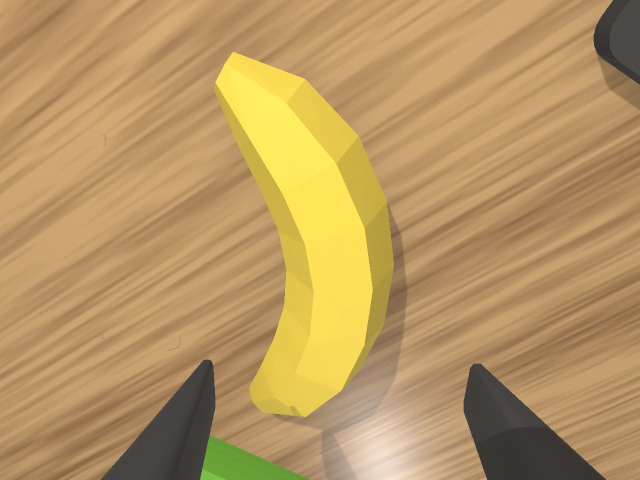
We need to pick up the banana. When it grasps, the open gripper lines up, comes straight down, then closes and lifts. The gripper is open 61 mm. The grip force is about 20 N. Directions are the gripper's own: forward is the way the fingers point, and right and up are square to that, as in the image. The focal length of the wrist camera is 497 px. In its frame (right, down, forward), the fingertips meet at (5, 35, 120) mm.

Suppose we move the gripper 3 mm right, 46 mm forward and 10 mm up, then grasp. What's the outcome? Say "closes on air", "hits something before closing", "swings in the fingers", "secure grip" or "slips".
secure grip
